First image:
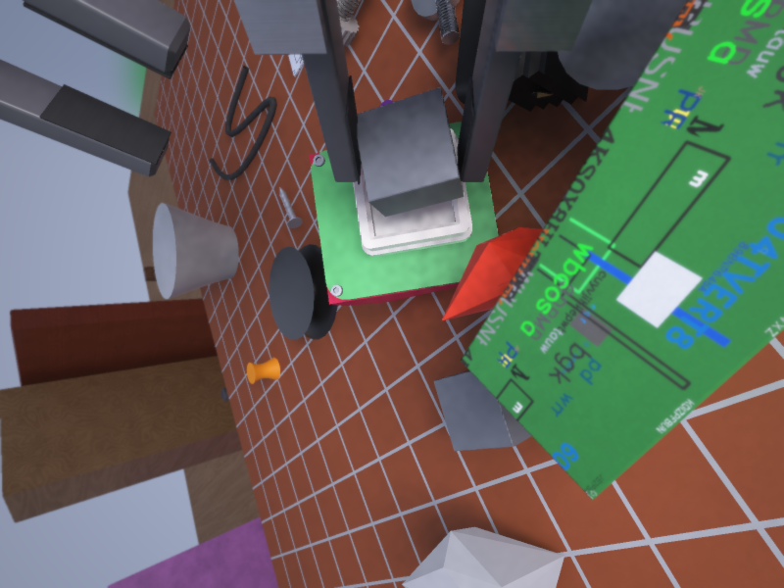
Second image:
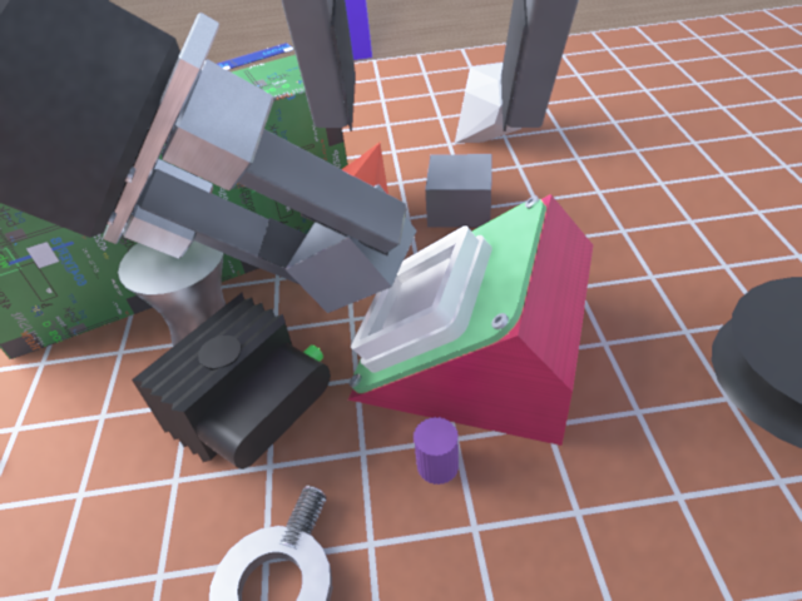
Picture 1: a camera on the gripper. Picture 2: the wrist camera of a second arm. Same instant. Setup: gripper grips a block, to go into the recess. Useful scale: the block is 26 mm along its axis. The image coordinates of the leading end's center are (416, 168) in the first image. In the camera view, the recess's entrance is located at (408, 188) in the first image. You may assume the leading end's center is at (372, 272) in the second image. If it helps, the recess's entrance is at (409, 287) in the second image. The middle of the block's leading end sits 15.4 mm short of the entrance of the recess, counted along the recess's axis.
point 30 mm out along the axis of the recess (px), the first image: (400, 164)
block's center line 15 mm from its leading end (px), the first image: (409, 156)
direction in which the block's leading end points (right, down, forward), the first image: [0.25, 0.04, 0.97]
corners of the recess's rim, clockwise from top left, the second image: (392, 273), (455, 238), (429, 304), (362, 336)
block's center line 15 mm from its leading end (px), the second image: (349, 246)
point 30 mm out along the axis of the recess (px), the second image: (358, 238)
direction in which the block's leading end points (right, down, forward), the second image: [0.60, 0.68, 0.43]
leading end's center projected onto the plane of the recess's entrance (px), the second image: (398, 296)
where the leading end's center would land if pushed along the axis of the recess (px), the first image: (418, 180)
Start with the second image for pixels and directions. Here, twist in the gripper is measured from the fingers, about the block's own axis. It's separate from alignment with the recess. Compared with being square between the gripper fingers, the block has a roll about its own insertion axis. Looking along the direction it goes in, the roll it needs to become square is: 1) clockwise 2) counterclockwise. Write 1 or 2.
1
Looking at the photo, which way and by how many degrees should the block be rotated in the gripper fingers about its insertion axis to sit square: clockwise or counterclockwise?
clockwise, 12°
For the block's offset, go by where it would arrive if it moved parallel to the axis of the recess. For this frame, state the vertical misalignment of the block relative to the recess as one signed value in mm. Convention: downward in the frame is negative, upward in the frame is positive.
-5.9 mm
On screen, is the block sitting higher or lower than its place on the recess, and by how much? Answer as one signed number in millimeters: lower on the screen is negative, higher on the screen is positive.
-5.9 mm
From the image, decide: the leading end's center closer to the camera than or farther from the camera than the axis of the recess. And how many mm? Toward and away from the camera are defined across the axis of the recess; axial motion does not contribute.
2.2 mm farther
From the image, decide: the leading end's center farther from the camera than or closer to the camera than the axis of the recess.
farther
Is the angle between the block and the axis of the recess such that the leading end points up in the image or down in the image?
down
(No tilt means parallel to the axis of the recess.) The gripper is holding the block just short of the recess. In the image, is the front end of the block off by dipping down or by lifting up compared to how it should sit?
down
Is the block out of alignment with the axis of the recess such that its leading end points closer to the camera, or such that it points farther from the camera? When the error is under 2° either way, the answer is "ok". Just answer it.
farther
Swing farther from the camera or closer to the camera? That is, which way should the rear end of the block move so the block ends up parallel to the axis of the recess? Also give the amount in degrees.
4° farther
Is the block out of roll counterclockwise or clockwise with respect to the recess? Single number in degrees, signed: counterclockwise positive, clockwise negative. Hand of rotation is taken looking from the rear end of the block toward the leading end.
2
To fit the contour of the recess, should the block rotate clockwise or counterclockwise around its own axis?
clockwise
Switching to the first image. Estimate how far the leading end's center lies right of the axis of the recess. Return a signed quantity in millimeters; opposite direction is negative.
6.0
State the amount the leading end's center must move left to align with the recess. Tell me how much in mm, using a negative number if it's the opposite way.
6.0
